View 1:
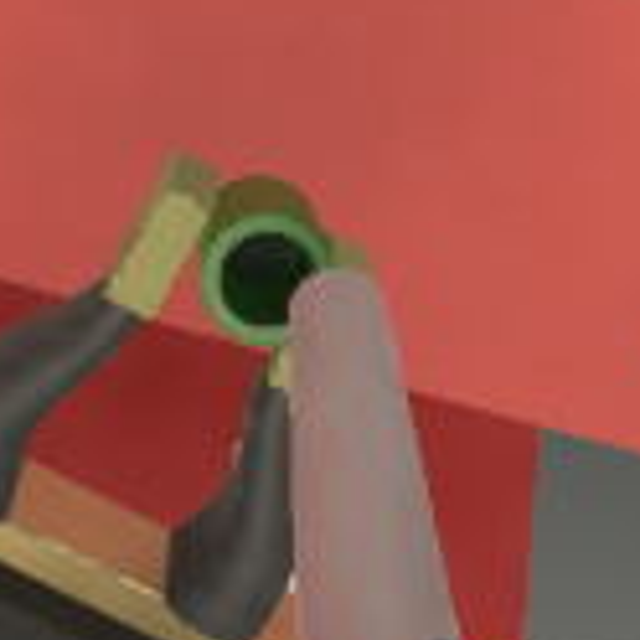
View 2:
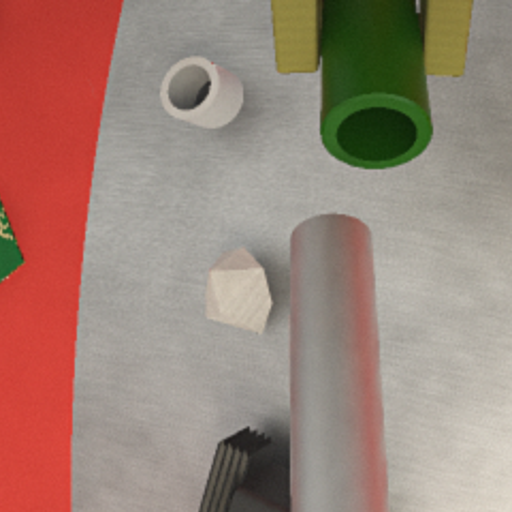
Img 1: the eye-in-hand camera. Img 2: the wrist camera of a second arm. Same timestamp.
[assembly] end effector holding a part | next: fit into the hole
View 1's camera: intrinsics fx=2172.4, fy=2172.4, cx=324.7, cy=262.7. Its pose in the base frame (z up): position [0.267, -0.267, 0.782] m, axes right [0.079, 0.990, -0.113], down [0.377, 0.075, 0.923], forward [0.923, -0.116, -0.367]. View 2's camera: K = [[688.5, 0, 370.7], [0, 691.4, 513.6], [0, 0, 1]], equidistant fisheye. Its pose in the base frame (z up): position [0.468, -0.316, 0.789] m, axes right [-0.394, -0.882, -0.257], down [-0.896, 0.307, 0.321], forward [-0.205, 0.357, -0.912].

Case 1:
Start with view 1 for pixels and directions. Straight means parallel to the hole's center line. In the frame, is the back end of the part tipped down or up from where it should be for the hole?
down
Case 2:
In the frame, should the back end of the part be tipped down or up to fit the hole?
up
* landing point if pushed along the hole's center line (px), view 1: (327, 288)
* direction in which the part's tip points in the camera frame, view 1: [-0.02, -0.21, 0.98]
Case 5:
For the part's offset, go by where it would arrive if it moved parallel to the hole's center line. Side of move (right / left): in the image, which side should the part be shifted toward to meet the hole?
Left
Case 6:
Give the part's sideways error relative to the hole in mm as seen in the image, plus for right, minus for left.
+6.9 mm
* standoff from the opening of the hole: 16.9 mm
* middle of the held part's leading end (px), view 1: (337, 317)
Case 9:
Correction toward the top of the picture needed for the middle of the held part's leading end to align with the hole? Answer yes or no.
yes
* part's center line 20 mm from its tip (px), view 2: (335, 373)
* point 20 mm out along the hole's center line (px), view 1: (274, 313)
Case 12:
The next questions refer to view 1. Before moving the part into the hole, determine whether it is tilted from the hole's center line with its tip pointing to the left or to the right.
right
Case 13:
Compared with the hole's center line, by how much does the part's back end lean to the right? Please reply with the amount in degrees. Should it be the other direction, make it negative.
-2
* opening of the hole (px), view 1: (267, 280)
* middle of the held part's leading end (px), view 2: (331, 239)
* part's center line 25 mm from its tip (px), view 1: (345, 377)
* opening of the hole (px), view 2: (376, 135)
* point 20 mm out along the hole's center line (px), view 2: (383, 247)
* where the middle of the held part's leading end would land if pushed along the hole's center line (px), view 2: (330, 147)
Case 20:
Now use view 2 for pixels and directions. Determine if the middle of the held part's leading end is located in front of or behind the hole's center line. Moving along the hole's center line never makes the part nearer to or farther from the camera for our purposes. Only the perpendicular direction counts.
behind
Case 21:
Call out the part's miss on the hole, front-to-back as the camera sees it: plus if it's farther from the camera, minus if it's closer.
+2.3 mm
